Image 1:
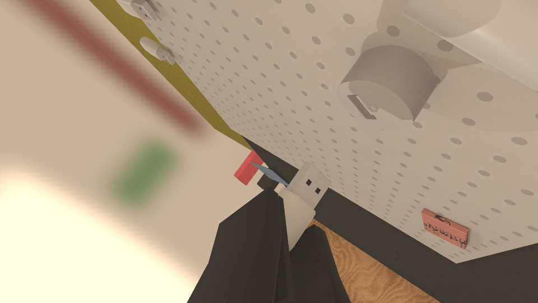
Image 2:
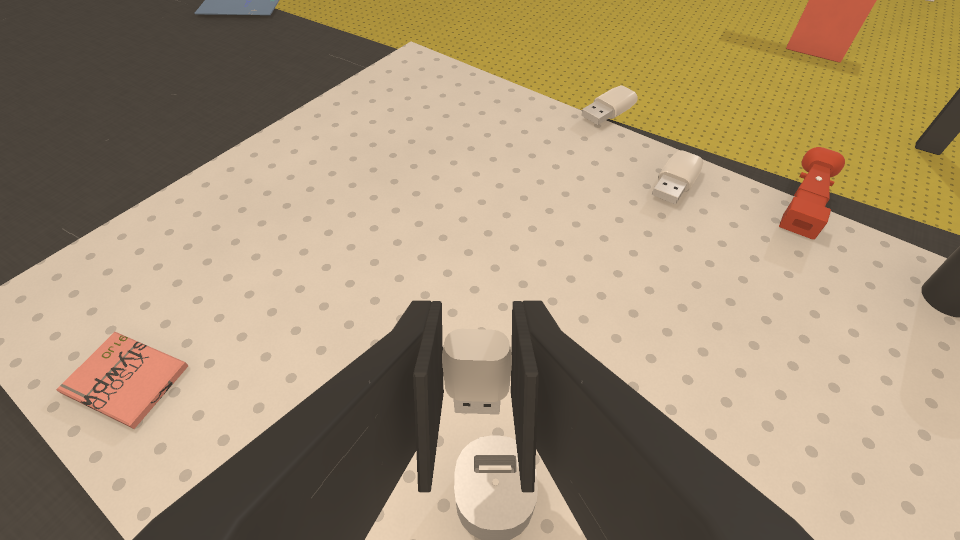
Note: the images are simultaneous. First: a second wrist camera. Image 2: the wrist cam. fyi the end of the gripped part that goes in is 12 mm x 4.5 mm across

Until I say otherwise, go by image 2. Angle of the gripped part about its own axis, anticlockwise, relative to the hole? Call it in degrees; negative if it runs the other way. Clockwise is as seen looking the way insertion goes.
-2
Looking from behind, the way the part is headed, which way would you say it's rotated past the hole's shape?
Clockwise.
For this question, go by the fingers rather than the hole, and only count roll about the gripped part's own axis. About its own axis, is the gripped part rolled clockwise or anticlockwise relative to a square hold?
clockwise
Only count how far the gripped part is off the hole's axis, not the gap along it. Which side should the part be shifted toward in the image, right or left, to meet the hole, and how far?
Right, 5 mm
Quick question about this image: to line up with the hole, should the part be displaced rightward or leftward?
It should be displaced rightward.
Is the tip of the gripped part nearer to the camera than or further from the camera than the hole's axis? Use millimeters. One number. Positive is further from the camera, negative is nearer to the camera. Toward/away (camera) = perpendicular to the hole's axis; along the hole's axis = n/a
+7
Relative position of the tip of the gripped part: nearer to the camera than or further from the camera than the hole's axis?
further
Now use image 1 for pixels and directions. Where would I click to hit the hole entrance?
(361, 107)
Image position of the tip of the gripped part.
(318, 172)
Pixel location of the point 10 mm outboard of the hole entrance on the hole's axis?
(346, 129)
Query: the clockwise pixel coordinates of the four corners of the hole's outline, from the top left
(346, 95), (357, 94), (377, 119), (366, 119)
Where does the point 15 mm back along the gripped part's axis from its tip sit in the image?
(294, 206)
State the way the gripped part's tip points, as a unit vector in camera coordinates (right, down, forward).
[0.58, -0.79, 0.19]
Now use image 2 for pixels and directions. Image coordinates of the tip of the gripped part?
(477, 406)
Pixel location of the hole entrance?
(495, 463)
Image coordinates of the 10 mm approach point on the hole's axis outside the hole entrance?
(496, 452)
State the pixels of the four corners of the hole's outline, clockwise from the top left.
(474, 455), (516, 455), (516, 472), (473, 472)
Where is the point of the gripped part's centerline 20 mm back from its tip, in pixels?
(477, 370)
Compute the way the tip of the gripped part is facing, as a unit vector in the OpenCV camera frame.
[0.00, 0.63, 0.78]
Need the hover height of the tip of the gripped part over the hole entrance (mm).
26
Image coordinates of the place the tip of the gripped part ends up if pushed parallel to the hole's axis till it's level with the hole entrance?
(477, 441)
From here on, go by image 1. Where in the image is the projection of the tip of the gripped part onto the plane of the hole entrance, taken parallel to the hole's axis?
(356, 117)
